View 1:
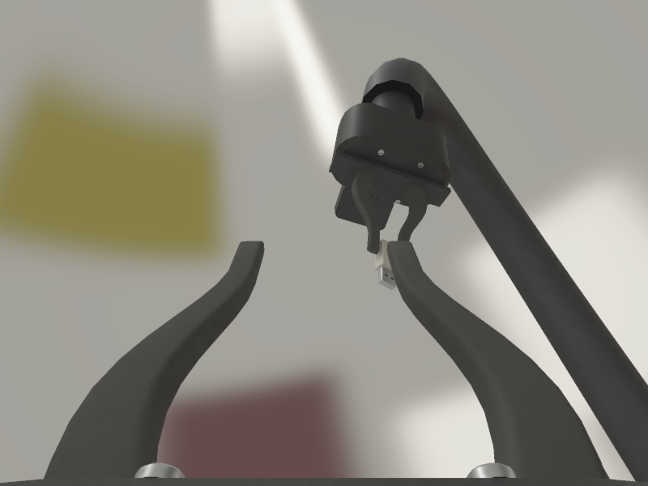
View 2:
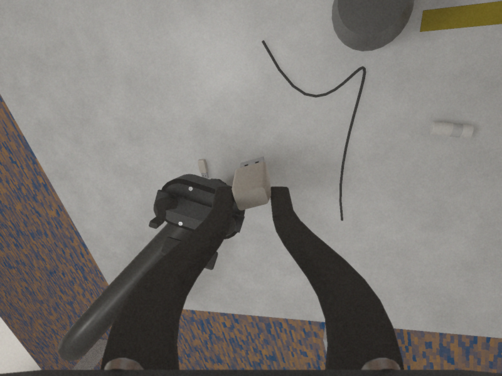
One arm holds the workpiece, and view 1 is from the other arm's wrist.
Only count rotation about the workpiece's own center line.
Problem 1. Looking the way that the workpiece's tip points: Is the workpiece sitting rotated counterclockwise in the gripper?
yes

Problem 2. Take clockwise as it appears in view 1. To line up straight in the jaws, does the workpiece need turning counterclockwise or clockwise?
counterclockwise
